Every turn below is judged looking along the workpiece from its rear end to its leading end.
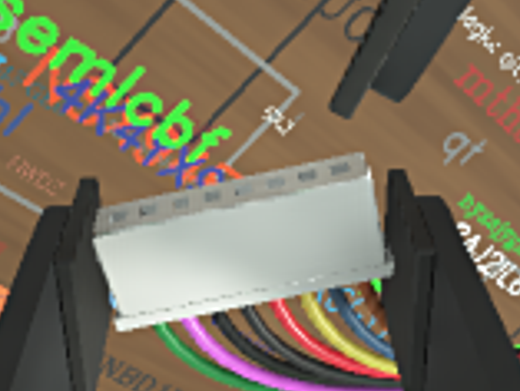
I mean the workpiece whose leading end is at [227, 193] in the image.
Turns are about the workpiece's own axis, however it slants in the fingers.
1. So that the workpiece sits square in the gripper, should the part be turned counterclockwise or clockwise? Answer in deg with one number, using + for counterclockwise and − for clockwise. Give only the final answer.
0.9
